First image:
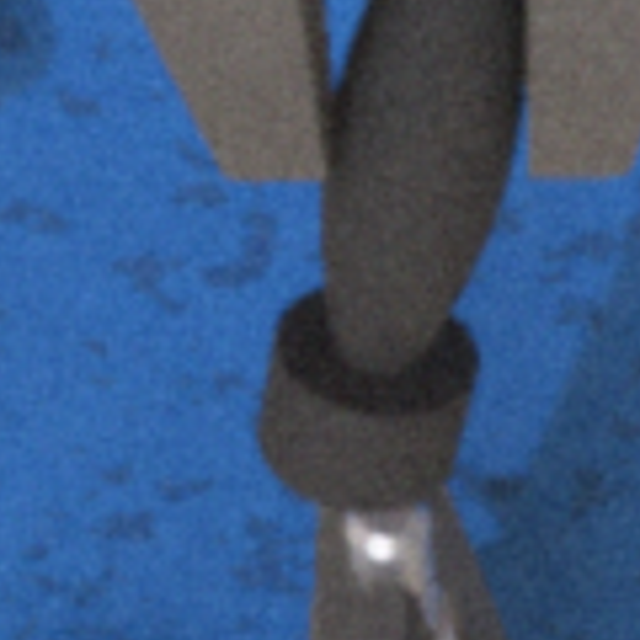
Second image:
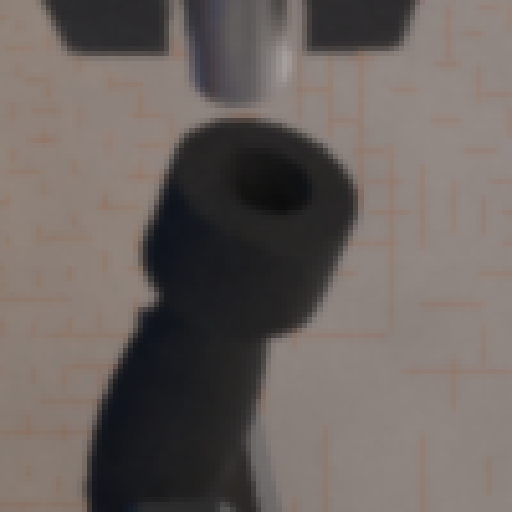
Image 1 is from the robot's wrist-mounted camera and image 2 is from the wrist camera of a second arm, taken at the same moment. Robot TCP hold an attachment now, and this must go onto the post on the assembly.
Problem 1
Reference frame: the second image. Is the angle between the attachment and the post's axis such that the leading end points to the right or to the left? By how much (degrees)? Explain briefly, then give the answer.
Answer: Leading end at (267, 180)
30 mm back along its center line: (172, 423)
If it were straight, that would be at (277, 371)
The difference has a component of 106.2 px to the left
At about 11.02 px/mm, that's 106.2 / 11.02 = 9.6 mm
Its tail end leans asin(9.6 / 30) = 19° that way, so its leading end points to the right
=> 19° right
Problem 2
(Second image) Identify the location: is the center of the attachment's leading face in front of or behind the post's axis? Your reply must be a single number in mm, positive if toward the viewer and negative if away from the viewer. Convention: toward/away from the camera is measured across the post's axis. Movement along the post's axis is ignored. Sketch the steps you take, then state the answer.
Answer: The second image: leading end at (267, 180), post at (239, 78)
The first image: leading end at (357, 444), post at (386, 511)
Let g be the gap along the axis, d the offset away from the second image's camera, and s the offset to the right in the second image
s ≈ 1.7 mm
In the second image it looks 8.4 mm out along the axis: 0.63 g - 0.77 d + 0.01 s = 8.4
In the first image it looks -1.7 mm across the axis (right is positive): -0.98 d - 0.2 s = -1.7
Solving: g = 15.0 mm, d = 1.4 mm
=> -1.4
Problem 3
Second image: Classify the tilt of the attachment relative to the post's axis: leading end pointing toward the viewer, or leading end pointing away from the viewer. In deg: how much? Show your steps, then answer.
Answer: Leading end at (267, 180)
30 mm back along its center line: (172, 423)
If it were straight, that would be at (277, 371)
The difference has a component of 55.8 px toward the viewer
At about 9.73 px/mm, that's 55.8 / 9.73 = 5.7 mm
Its tail end leans asin(5.7 / 30) = 11° that way, so its leading end points away from the viewer
=> 11° away
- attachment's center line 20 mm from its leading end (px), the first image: (399, 245)
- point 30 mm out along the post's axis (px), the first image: (362, 322)
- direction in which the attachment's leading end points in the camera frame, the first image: [-0.22, 0.81, 0.54]
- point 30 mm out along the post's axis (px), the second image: (253, 298)
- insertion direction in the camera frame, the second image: [0.03, -0.66, -0.75]
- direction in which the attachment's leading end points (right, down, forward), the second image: [0.33, -0.78, -0.54]
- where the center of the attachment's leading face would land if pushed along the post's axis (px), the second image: (261, 63)
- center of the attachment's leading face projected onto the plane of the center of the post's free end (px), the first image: (369, 529)
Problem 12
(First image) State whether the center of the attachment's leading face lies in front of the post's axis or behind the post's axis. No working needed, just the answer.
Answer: in front
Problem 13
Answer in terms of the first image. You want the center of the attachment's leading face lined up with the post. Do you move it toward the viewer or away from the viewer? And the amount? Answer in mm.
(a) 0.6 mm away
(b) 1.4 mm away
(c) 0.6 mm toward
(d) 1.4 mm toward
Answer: b
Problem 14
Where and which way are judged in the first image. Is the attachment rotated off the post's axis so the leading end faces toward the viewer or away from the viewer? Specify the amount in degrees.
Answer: 16° toward
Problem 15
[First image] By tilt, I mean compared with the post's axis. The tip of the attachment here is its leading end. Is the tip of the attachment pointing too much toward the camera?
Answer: Yes
